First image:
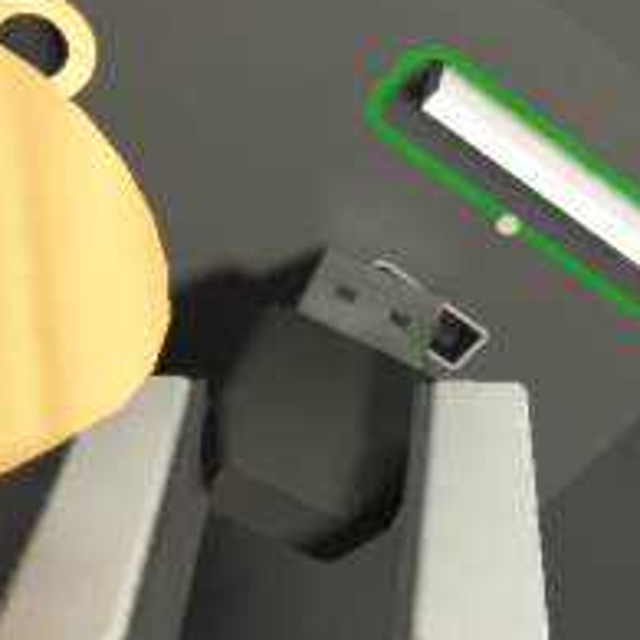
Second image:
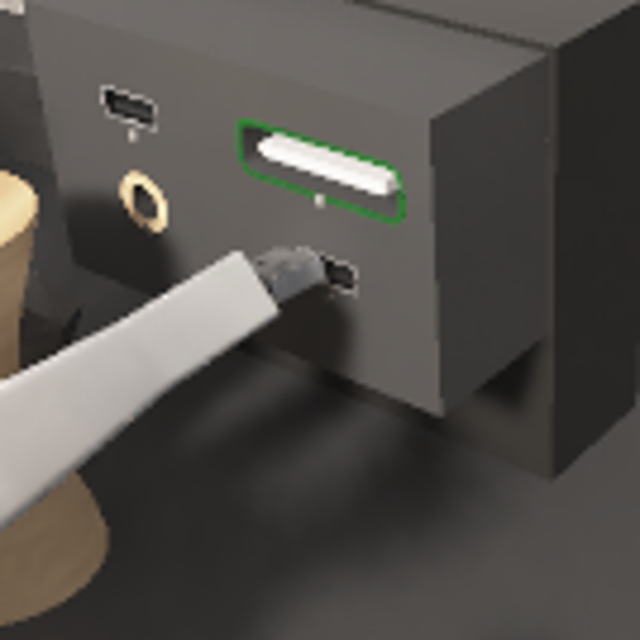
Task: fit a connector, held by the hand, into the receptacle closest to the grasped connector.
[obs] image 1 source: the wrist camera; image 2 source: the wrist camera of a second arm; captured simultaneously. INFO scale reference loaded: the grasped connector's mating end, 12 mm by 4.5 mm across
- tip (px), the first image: [378, 289]
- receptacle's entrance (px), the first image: [417, 315]
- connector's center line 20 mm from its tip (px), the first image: [319, 425]
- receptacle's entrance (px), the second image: [326, 270]
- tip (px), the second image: [301, 262]
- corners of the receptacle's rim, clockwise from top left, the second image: [297, 248], [353, 268], [355, 293], [300, 272]
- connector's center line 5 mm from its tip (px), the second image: [278, 274]
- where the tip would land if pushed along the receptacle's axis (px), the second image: [305, 260]
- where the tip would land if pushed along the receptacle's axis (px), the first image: [380, 284]
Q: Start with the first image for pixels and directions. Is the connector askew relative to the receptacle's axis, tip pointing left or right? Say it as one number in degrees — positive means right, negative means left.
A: 7
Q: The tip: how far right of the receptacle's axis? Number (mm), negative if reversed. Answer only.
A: -4.0
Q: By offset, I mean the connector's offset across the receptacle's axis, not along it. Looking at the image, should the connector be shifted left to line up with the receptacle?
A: No
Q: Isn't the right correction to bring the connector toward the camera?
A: No
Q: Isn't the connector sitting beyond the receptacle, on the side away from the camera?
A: No
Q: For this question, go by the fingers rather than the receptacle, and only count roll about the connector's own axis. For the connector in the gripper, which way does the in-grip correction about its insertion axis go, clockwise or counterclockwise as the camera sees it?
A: counterclockwise
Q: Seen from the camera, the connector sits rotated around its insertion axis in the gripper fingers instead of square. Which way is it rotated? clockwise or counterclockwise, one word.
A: clockwise
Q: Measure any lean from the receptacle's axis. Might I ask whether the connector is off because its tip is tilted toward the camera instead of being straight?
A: No
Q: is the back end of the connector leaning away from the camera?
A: no
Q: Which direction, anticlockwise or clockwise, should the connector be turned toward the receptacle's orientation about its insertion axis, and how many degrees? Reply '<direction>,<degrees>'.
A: clockwise,16
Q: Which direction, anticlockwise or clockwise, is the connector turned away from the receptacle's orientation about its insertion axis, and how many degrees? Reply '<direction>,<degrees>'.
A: anticlockwise,16
